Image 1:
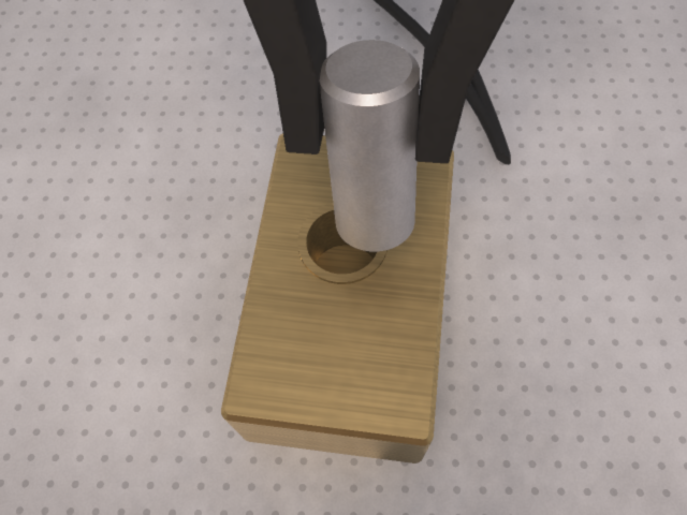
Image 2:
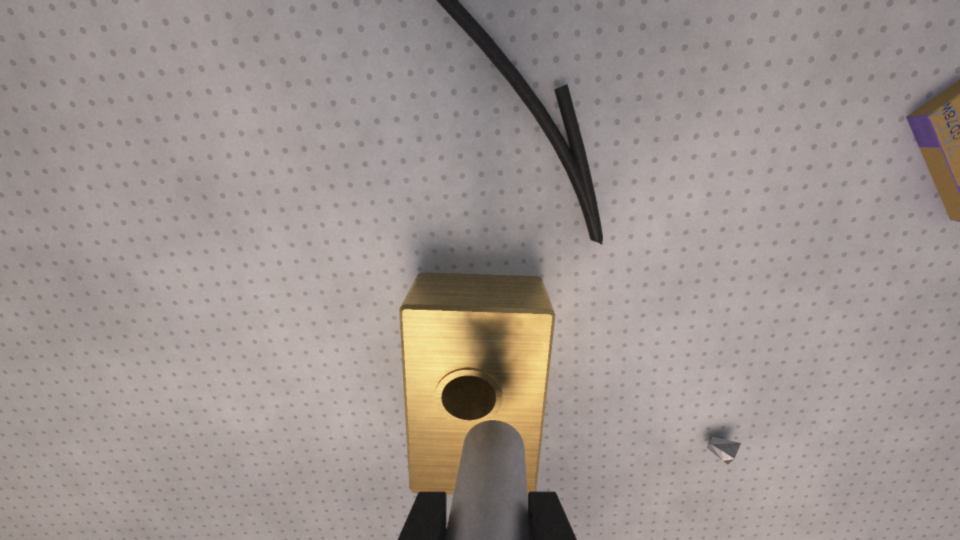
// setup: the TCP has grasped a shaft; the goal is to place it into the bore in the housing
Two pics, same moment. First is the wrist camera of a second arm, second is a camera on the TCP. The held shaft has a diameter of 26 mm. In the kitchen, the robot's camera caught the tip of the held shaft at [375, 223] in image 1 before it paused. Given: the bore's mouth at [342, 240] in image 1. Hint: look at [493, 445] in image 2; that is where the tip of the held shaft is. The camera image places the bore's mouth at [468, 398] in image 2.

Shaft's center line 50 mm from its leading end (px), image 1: [370, 106]
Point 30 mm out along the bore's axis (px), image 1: [339, 199]
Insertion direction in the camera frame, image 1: [0.03, 0.43, 0.90]
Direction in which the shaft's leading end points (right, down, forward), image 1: [0.06, 0.60, 0.80]
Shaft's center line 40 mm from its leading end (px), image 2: [488, 525]
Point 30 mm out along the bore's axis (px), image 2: [464, 448]
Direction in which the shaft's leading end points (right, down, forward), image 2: [0.06, -0.15, 0.99]
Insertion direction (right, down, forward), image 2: [0.01, -0.34, 0.94]
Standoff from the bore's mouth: 23.9 mm
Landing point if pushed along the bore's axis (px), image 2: [493, 406]
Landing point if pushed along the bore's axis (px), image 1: [374, 254]
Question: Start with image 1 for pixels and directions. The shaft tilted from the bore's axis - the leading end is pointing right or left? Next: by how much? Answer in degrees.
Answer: Right, 2 deg
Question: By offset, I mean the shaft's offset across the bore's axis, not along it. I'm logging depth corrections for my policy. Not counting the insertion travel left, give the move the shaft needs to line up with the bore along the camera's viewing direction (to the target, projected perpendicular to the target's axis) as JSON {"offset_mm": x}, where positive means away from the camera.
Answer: {"offset_mm": 6.0}
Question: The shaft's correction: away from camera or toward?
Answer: Away from the camera.
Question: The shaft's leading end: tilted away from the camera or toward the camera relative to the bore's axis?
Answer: Toward
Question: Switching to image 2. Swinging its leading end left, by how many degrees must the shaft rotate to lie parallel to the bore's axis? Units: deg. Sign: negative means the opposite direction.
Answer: 3
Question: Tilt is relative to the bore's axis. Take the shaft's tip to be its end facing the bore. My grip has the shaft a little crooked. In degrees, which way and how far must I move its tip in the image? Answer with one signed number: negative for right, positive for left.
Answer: 3°
